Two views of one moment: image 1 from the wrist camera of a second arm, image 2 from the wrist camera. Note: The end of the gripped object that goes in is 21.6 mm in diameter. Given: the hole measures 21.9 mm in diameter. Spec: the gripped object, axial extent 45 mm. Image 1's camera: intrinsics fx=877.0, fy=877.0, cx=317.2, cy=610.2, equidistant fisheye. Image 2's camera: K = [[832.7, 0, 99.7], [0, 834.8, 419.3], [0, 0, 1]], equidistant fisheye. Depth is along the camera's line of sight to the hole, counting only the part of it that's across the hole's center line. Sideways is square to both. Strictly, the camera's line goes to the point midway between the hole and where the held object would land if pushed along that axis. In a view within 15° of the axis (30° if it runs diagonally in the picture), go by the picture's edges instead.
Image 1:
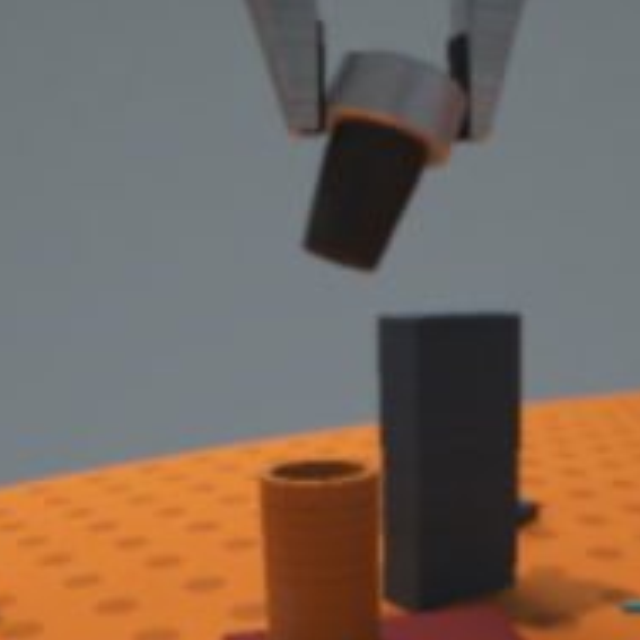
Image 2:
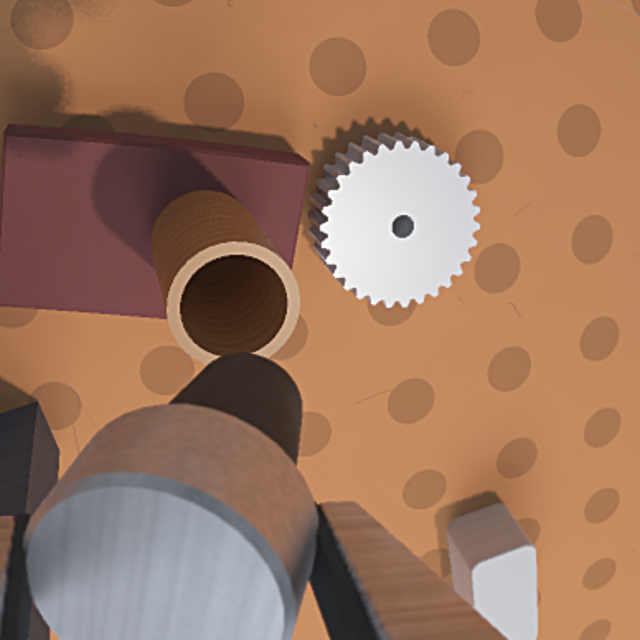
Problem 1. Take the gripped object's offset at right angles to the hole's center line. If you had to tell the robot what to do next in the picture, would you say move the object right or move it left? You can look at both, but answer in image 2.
I'd say move it right.

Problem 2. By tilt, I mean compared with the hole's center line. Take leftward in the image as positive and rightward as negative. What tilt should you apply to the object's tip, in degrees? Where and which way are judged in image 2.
21°

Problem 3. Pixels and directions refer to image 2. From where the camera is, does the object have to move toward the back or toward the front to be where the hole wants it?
back
